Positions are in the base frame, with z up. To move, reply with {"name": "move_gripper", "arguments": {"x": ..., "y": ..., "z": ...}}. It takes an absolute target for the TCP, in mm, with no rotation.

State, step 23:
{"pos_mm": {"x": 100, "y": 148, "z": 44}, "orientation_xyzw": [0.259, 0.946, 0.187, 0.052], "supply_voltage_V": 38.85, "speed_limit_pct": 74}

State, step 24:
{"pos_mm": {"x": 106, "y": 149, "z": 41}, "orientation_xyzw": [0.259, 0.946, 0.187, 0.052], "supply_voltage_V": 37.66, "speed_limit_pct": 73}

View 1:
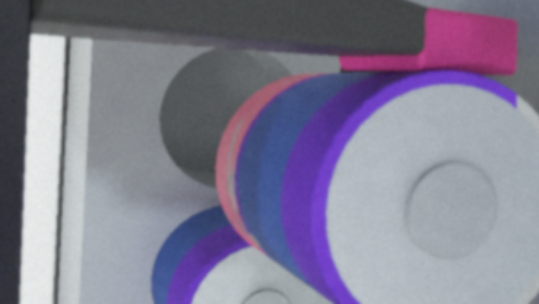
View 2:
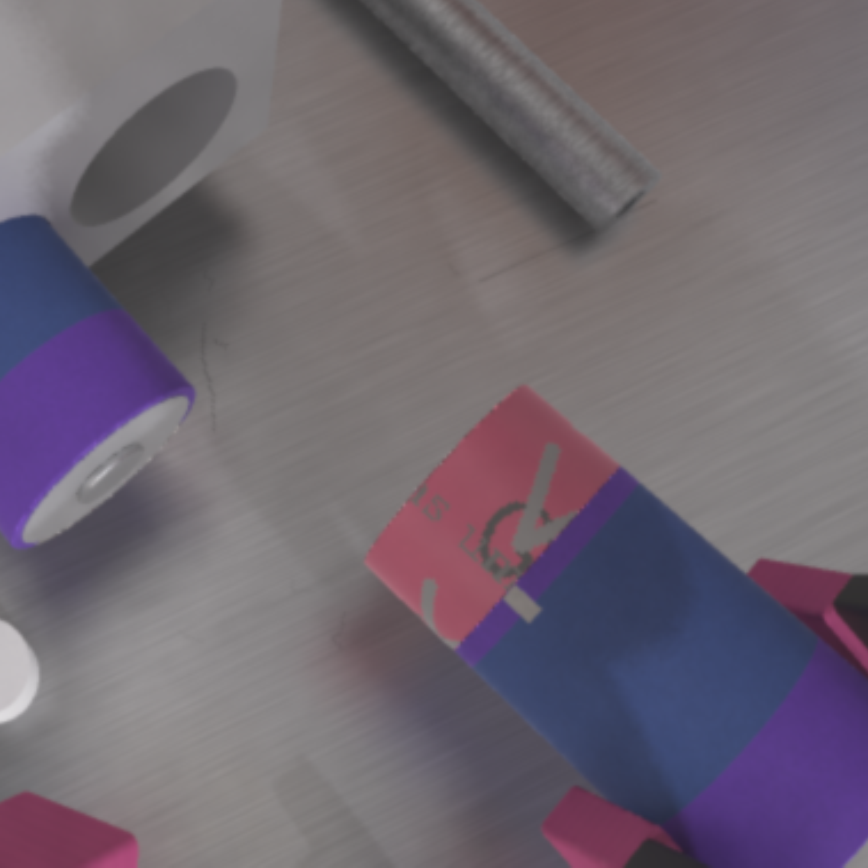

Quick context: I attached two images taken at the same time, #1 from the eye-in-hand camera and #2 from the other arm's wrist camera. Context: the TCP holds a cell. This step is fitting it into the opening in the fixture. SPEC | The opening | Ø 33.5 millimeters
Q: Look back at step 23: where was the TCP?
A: {"x": 100, "y": 148, "z": 44}
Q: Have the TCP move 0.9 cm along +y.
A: {"name": "move_gripper", "arguments": {"x": 106, "y": 158, "z": 41}}
